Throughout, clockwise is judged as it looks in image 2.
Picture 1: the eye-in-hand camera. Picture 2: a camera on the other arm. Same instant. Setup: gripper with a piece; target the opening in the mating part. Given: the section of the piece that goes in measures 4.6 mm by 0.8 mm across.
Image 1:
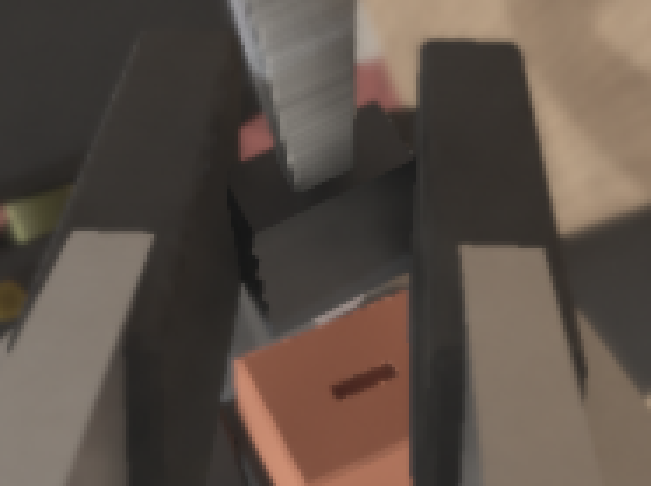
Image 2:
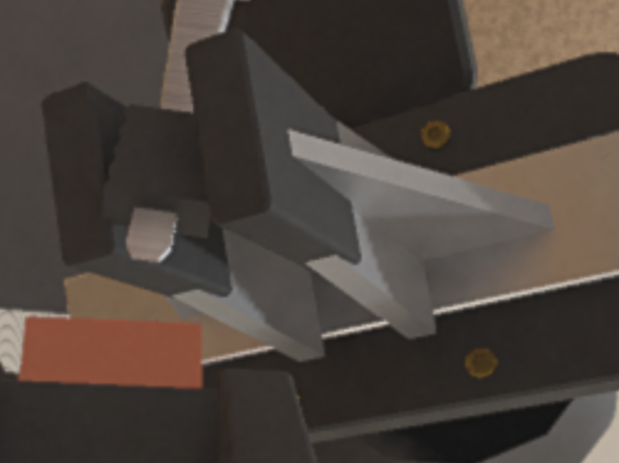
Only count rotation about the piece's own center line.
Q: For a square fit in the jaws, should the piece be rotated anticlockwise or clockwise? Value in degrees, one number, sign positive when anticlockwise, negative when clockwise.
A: 29
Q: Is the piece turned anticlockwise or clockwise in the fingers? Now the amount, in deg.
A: Clockwise, 29 deg
